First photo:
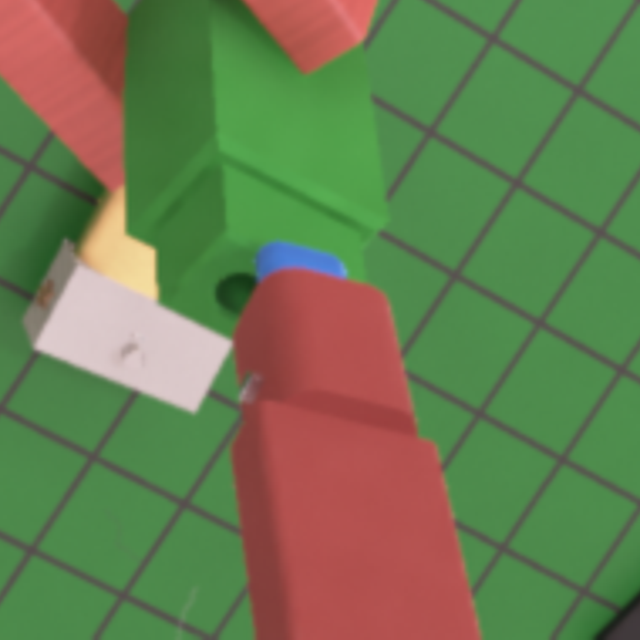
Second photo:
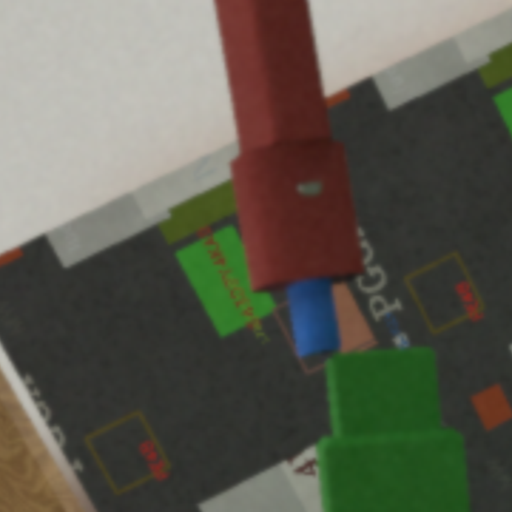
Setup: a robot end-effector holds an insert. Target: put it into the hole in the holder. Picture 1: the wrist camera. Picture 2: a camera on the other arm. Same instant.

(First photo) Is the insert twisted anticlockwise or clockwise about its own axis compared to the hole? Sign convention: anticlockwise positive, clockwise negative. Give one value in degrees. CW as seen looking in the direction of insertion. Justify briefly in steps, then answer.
Across its tip, its midline runs from (256, 251) to (341, 274)
Matched to the hole, that would run from (261, 244) to (336, 281)
So it's rolled about 13° anticlockwise
Answer: 13
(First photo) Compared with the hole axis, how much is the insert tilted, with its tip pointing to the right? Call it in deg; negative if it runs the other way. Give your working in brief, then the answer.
Tip at (299, 262)
20 mm back along its center line: (342, 495)
If it were straight, that would be at (323, 506)
The difference has a component of 19.7 px to the right
At about 17.06 px/mm, that's 19.7 / 17.06 = 1.2 mm
Its back end leans asin(1.2 / 20) = 3° that way, so its tip points to the left
Answer: -3
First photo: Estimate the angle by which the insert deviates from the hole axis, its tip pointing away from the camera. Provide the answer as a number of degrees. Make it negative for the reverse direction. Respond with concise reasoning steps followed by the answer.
If it were straight, the insert would be seen about 44° from end-on
It's seen about 42° from end-on
Its back end leans 44 - 42 = 2° nearer to the camera, so its tip points further from the camera
Answer: 2
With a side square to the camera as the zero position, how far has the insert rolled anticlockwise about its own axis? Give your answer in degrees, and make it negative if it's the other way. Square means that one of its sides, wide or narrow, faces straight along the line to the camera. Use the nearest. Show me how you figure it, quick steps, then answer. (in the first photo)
Across its tip, its midline runs from (256, 251) to (341, 274)
Square to the camera, that would run from (253, 270) to (344, 254)
So it's rolled about 31° clockwise
Answer: -31
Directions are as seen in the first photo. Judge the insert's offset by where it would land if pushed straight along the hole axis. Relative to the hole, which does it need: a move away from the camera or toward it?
away
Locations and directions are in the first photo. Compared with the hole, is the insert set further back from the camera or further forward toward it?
Further forward
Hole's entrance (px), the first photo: (262, 306)
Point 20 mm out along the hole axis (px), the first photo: (281, 551)
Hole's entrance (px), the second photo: (377, 352)
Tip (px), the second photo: (320, 352)
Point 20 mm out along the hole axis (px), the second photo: (353, 109)
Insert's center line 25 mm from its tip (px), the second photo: (267, 46)
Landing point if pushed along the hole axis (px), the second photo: (320, 356)
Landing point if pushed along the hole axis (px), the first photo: (299, 259)
